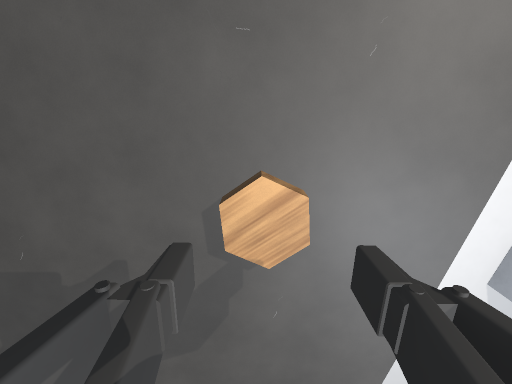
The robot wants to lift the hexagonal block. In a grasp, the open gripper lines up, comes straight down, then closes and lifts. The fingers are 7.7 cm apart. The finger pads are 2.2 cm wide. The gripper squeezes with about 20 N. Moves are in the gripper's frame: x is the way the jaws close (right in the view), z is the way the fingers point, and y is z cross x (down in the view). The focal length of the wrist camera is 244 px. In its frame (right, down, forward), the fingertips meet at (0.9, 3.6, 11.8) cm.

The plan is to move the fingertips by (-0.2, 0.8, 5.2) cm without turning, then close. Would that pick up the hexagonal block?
No.

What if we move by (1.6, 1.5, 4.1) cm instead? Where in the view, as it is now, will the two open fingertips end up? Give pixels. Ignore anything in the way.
(233, 249) and (349, 250)

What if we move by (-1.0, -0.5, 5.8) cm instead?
(199, 211) and (308, 212)

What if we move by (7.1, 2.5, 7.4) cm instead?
(306, 240) and (401, 241)

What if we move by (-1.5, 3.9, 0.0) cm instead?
(169, 329) and (315, 331)

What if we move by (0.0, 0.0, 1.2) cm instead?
(199, 252) and (344, 254)

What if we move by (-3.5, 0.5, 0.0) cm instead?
(123, 272) and (281, 274)

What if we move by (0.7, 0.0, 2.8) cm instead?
(216, 238) and (346, 240)
